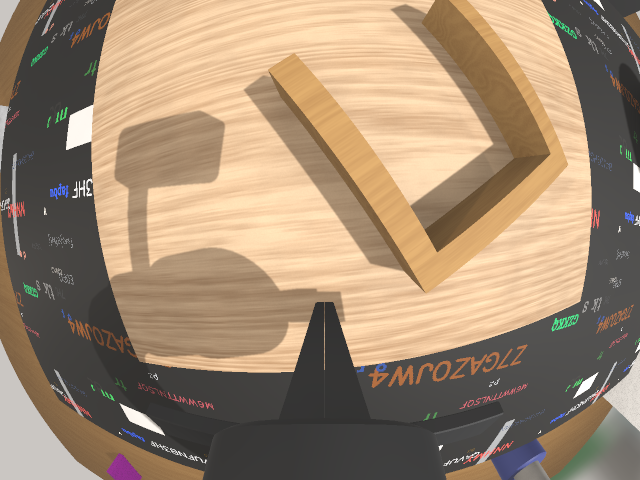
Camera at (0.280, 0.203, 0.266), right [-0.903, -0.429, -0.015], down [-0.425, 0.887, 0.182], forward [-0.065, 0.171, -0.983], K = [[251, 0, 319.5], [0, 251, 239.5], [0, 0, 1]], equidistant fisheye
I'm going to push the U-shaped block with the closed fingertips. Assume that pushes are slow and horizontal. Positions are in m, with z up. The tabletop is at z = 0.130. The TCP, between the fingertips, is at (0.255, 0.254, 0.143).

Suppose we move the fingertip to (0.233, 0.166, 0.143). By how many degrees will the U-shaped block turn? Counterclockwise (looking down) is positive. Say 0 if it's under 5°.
0

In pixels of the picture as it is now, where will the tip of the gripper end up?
(436, 172)
